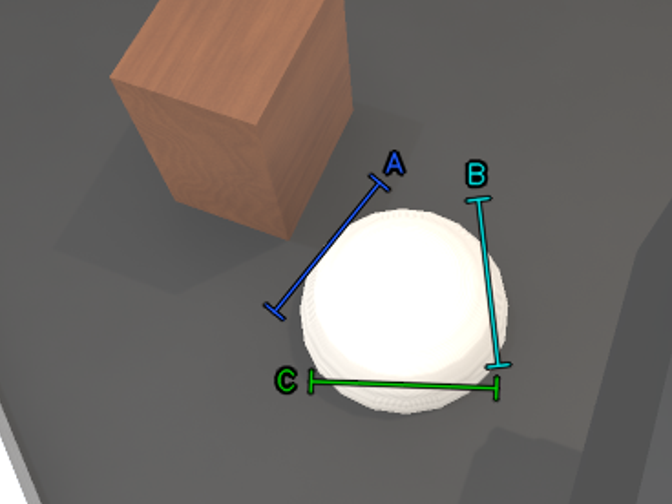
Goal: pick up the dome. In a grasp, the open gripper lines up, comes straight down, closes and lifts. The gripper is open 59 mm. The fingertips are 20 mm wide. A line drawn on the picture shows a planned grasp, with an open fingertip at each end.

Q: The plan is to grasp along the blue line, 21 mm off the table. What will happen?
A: It slips out of the fingers as they lift.
